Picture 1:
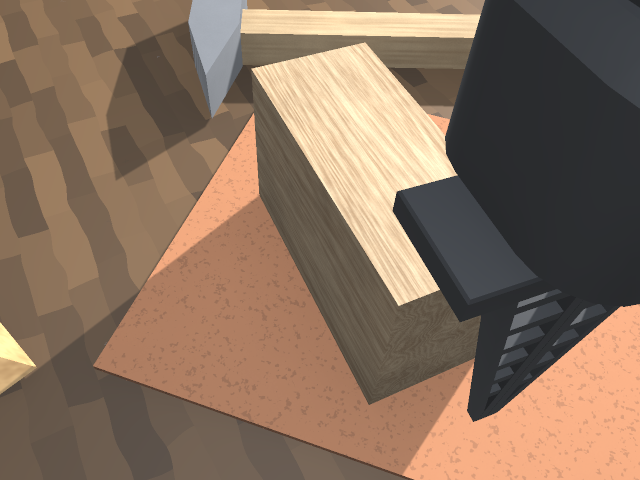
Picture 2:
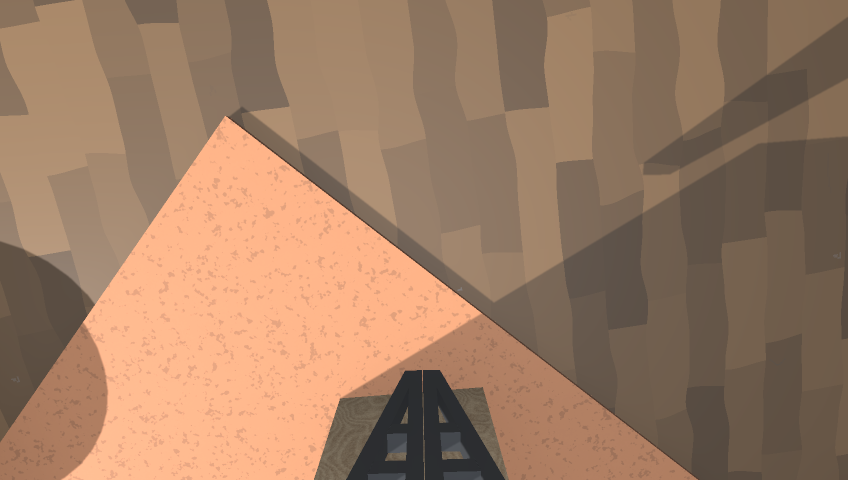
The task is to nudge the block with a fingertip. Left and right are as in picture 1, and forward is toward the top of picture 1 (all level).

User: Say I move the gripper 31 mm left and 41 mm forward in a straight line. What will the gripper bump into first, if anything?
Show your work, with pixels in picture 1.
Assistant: Path of the gripper's tip: (482, 411) to (383, 305)
Height above the table: 45 mm to 45 mm
After 28 mm, a finger hits the block at (405, 302).
Answer: The block
